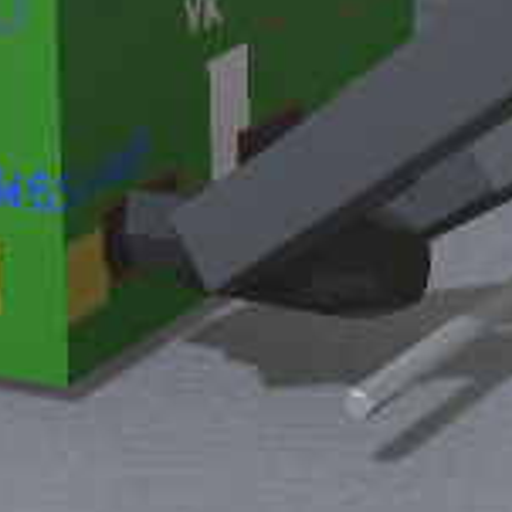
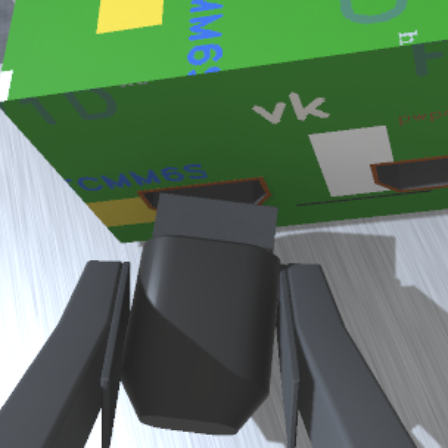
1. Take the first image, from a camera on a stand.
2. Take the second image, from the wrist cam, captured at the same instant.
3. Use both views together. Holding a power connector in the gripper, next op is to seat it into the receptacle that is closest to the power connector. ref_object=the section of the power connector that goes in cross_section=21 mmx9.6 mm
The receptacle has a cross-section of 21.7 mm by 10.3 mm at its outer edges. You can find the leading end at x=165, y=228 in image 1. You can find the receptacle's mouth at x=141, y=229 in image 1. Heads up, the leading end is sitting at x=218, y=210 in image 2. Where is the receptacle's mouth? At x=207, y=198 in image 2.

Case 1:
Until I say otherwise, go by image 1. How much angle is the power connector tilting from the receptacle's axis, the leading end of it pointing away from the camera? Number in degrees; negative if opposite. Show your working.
If it were straight, the power connector would be seen about 64° from end-on
It's seen about 58° from end-on
Its back end leans 64 - 58 = 6° closer to the camera, so its leading end points farther from the camera
Answer: 6
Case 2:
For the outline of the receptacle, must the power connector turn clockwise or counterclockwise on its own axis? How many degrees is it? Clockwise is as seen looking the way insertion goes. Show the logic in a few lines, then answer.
Across its leading end, its midline runs from x=161, y=263 to x=169, y=192
Matched to the receptacle, that would run from x=166, y=262 to x=164, y=193
So it's rolled about 17° clockwise
Answer: counterclockwise, 17°
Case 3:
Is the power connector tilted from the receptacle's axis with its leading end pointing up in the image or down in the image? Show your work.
Leading end at x=165, y=228
30 mm back along its center line: x=358, y=260
If it were straight, that would be at x=370, y=255
The difference has a component of 6.8 px down in the image
At about 7.69 px/mm, that's 6.8 / 7.69 = 0.9 mm
Its back end leans asin(0.9 / 30) = 2° that way, so its leading end points up in the image
Answer: up
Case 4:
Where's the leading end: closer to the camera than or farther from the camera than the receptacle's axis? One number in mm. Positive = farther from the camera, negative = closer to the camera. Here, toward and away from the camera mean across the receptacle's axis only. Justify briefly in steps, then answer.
Image 1: leading end at x=165, y=228, receptacle at x=141, y=229
Image 2: leading end at x=218, y=210, receptacle at x=207, y=198
Let g be the gap along the axis, d the offset away from image 1's camera, and s the offset downward in image 1
s ≈ -0.6 mm
In image 1 it looks 3.1 mm out along the axis: 0.9 g + 0.44 d = 3.1
In image 2 it looks 2.1 mm across the axis (right is positive): 1.0 d - 0.03 s = 2.1
Solving: g = 2.4 mm, d = 2.1 mm
Answer: 2.1
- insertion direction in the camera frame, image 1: [-0.83, -0.03, 0.55]
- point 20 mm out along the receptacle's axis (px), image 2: x=204, y=307
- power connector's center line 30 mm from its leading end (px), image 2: x=194, y=383
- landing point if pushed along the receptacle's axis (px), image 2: x=218, y=197
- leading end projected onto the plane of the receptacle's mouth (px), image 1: x=148, y=225
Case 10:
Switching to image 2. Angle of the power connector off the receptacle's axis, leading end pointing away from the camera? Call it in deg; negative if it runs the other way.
-1
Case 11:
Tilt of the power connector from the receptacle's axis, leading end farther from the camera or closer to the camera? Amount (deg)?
closer, 1°
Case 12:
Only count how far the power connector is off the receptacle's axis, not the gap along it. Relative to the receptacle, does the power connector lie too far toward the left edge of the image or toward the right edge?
It lies too far toward the right edge.
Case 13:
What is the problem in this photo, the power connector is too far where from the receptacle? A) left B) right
B
